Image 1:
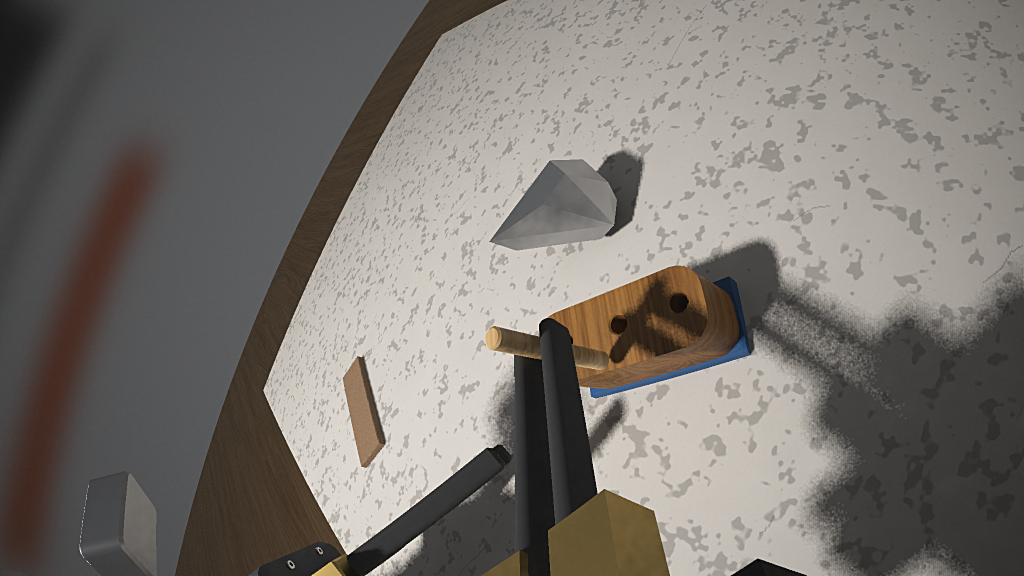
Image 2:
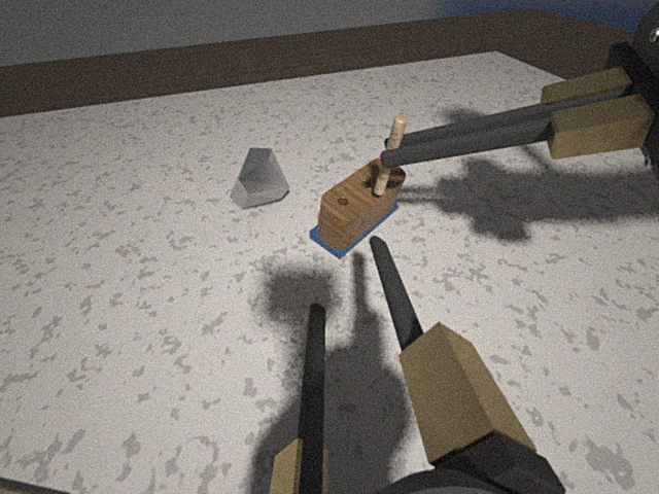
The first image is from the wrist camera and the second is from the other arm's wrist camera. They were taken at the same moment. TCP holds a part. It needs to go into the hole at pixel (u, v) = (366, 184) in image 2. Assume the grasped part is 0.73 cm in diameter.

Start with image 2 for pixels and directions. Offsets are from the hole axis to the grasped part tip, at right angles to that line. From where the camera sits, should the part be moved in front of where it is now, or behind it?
behind
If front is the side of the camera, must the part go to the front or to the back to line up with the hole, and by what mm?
To the back, 11 mm.
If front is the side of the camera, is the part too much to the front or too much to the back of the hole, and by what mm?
Too much to the front, 11 mm.
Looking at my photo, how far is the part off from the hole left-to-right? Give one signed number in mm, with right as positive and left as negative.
+10 mm
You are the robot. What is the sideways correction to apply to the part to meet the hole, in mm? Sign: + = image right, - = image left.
-10 mm
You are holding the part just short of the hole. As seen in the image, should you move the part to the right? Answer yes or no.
No
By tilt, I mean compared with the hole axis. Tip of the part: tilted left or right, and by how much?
Right by 2°
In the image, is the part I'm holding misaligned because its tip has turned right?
Yes
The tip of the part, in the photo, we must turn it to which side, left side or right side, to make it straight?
left
